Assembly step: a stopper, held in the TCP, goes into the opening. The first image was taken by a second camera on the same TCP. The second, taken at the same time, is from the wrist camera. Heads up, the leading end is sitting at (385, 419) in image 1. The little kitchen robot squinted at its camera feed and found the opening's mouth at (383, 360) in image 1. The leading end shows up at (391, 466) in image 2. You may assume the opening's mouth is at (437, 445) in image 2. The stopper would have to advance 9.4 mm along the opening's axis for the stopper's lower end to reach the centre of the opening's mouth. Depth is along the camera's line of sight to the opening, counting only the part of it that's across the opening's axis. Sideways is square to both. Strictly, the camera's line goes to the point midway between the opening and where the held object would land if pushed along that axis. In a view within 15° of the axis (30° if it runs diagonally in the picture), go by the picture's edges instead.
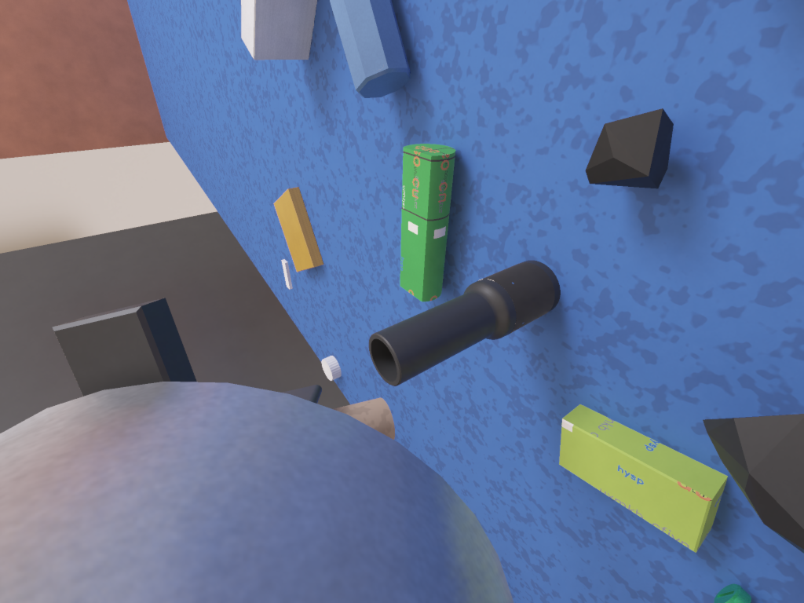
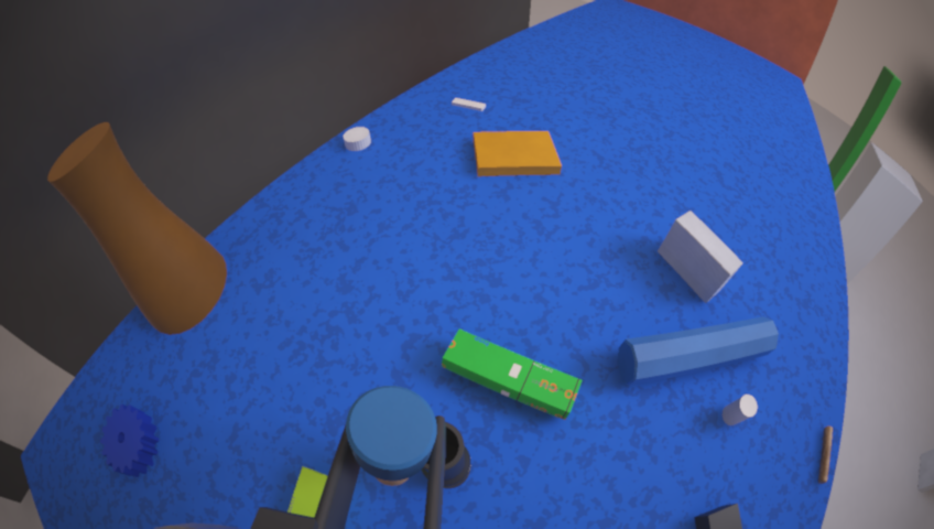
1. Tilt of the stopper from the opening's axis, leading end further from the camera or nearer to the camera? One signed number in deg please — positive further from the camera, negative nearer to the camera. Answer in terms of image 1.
-1.9
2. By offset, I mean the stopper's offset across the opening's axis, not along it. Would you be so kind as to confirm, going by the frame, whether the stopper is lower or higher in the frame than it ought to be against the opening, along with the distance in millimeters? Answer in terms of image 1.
Lower, 16.7 mm
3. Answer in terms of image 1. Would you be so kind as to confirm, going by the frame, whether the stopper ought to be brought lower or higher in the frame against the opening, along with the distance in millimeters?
Higher, 16.7 mm
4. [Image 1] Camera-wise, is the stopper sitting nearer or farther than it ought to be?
nearer
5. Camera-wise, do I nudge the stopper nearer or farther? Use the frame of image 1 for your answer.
farther
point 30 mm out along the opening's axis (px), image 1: (298, 401)
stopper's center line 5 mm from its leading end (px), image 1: (370, 424)
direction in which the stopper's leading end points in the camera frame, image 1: [0.90, -0.15, 0.42]
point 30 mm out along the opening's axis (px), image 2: (429, 428)
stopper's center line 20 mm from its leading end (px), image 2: (391, 451)
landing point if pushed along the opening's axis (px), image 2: (396, 468)
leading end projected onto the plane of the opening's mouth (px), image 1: (409, 405)
